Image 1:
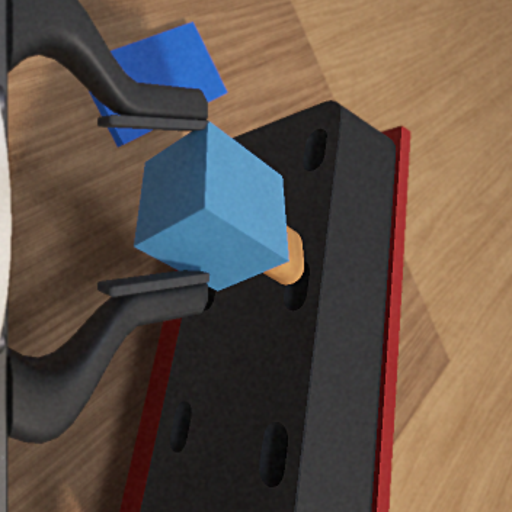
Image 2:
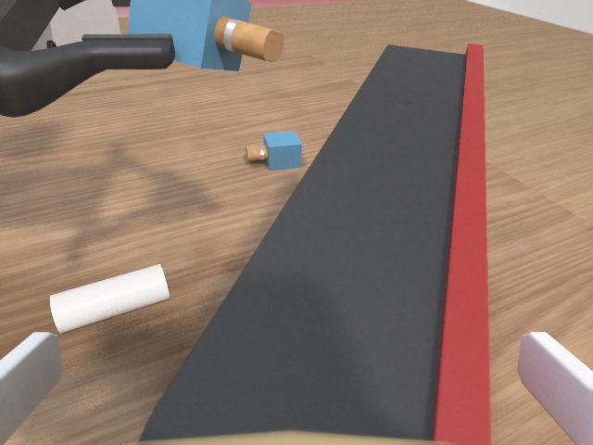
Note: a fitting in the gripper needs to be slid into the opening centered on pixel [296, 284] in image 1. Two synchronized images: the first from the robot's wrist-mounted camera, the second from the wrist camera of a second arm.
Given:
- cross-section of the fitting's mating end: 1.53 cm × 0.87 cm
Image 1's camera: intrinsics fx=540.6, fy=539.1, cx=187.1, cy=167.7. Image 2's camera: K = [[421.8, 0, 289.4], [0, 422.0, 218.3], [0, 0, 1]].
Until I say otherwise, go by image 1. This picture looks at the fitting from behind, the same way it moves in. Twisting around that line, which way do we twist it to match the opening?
Clockwise.

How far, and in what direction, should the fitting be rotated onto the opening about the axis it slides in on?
18 degrees clockwise

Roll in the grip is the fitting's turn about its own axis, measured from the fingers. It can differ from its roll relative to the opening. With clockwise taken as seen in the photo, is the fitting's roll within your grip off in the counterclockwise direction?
Yes

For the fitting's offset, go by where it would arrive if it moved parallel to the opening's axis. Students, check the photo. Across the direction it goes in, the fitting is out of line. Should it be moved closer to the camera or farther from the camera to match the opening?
Farther

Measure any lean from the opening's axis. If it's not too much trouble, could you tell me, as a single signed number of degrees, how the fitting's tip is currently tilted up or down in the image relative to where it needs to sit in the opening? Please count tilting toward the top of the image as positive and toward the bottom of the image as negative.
-6°

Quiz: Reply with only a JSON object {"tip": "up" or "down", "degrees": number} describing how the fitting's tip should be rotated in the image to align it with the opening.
{"tip": "up", "degrees": 6}

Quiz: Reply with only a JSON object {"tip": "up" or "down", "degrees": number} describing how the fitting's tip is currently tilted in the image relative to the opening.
{"tip": "down", "degrees": 6}

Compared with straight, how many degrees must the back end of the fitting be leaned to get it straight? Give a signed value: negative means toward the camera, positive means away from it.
+3°

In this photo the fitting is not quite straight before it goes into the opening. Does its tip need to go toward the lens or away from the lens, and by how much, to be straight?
Toward the lens, 3°
